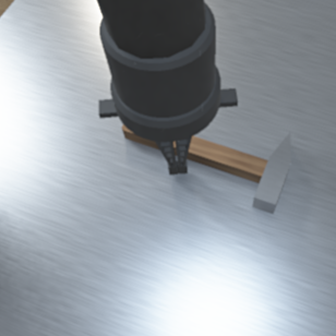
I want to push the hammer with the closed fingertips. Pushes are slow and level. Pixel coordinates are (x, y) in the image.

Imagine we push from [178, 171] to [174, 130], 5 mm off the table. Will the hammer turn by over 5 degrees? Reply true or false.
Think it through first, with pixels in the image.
In the image, it goes mostly up.
The center of mass is at [265, 173].
The push's line passes left of the center of mass.
Pushing up, left of the center of mass, turns it clockwise.
Answer: true
